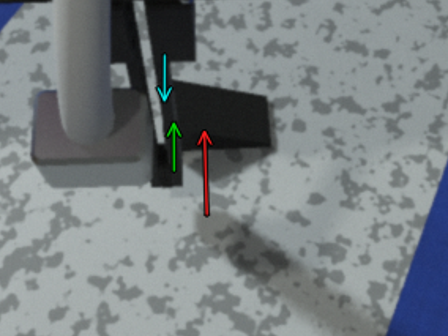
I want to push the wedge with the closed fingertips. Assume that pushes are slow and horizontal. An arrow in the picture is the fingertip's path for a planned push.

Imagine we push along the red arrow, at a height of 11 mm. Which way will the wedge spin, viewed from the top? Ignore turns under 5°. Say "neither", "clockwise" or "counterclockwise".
neither
